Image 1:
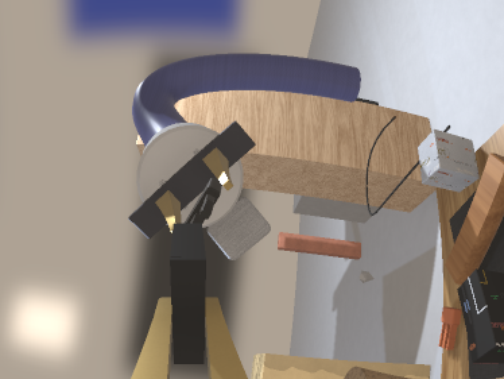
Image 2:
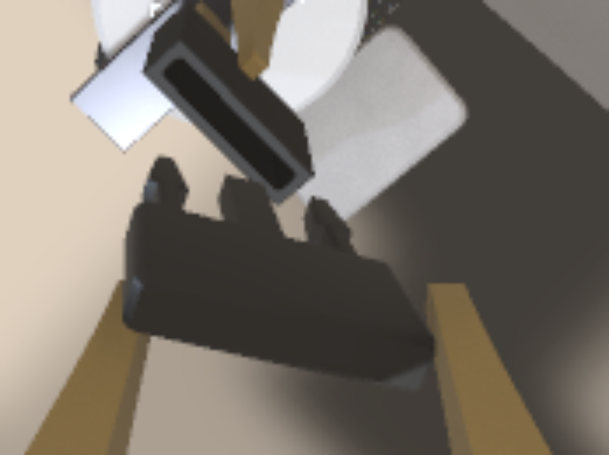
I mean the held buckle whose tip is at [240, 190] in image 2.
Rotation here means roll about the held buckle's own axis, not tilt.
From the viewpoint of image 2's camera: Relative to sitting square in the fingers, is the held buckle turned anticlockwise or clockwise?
clockwise
